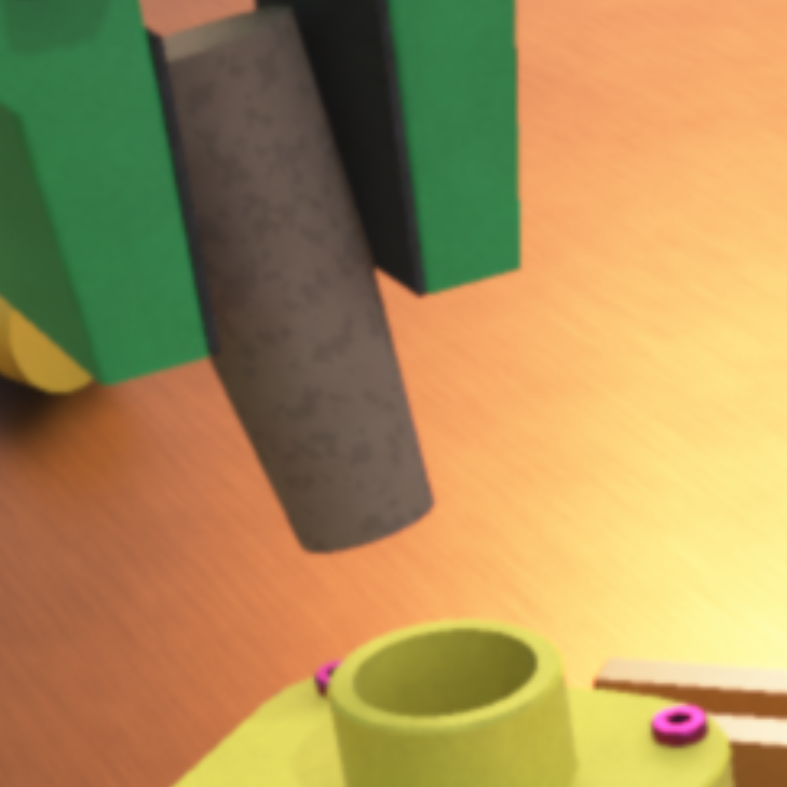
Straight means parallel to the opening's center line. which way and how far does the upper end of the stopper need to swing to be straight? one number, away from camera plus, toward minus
-8°
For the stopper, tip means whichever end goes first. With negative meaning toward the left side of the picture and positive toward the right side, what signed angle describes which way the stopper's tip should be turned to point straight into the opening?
-10°
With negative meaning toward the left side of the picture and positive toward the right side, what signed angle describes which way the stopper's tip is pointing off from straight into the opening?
+10°
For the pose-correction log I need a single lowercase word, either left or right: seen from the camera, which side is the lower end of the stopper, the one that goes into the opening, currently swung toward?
right
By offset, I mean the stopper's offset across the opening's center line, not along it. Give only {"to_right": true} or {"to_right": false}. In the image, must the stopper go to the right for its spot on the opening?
{"to_right": true}
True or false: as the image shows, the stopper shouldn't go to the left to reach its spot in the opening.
True
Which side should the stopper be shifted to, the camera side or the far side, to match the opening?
The camera side, 7.8 mm.
